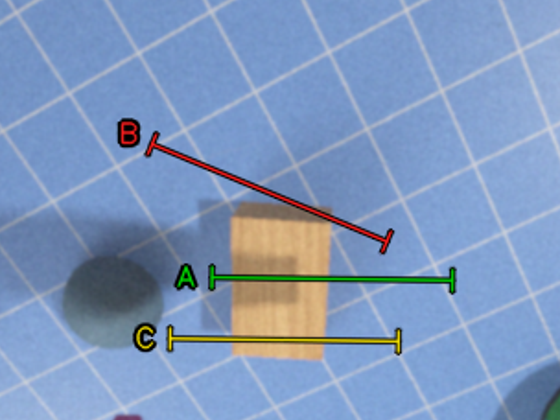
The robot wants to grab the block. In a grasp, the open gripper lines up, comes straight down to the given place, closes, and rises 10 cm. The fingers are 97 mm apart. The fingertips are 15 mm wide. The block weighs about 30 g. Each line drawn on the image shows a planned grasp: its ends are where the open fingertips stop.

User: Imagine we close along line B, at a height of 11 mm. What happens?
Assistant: It slips out as the fingers close.
